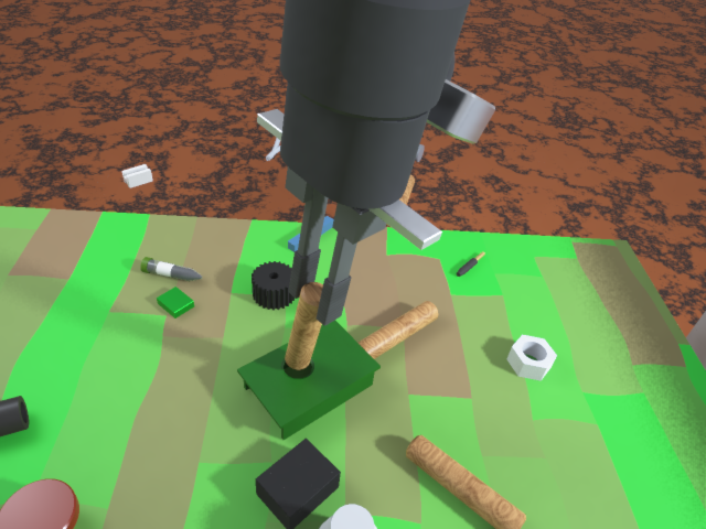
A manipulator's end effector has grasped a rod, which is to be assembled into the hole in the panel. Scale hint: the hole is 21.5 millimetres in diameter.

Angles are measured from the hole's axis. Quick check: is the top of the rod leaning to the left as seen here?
No.
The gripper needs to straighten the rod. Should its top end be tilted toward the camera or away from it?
away
